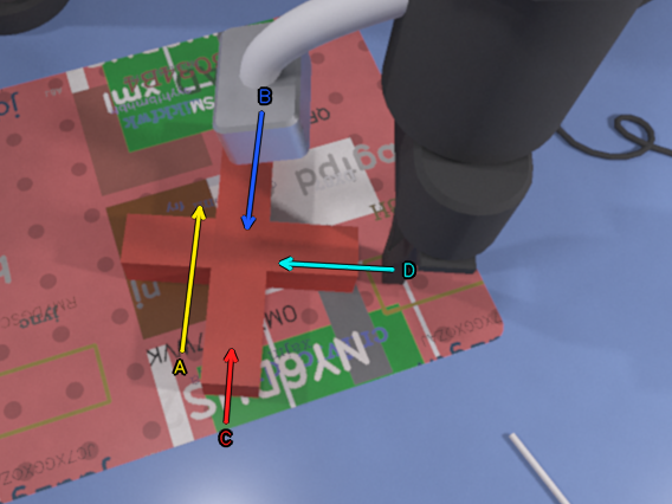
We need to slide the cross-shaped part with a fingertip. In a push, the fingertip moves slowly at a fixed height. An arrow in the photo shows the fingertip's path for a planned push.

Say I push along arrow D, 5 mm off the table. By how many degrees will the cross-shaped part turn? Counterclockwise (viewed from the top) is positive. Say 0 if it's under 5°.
0
